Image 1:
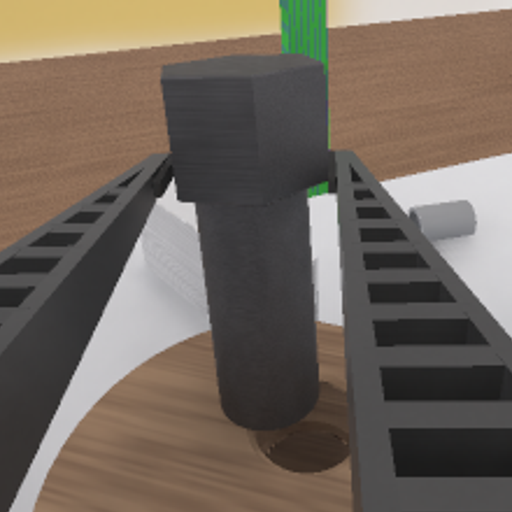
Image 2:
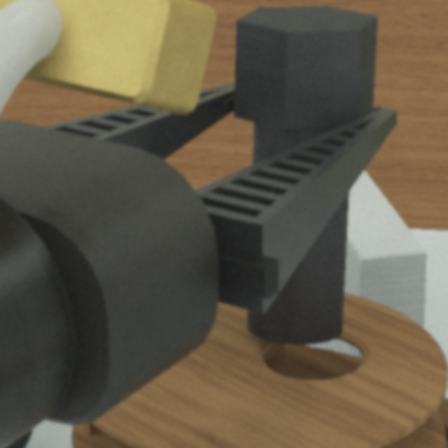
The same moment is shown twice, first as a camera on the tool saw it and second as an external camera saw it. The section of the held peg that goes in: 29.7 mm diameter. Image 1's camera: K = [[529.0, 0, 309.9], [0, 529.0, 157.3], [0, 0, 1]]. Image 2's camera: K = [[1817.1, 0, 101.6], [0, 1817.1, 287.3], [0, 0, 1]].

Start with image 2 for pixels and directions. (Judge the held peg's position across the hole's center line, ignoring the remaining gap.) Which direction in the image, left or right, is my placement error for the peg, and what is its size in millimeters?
Left, 5.7 mm
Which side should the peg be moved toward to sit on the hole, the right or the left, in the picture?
right
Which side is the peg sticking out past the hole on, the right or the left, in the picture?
left
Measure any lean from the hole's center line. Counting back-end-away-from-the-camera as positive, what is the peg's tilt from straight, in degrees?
6.7 degrees
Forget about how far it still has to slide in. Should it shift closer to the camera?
Yes
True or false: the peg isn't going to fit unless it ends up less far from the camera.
True
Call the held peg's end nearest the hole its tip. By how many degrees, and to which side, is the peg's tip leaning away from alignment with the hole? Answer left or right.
2.1 degrees, left
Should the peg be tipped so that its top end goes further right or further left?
left
